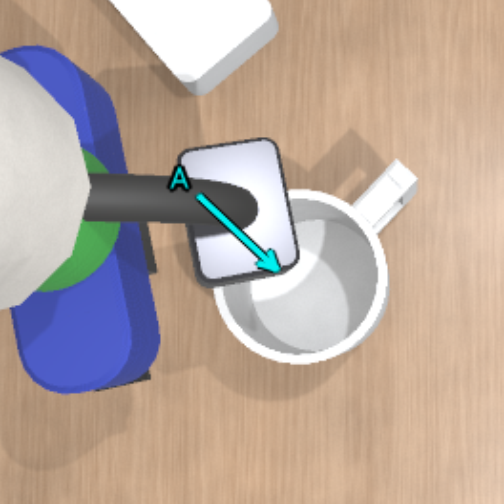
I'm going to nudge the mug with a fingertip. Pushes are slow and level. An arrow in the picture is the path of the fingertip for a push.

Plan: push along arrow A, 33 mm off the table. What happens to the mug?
It slides, and turns counterclockwise by about 40° (seen from above).
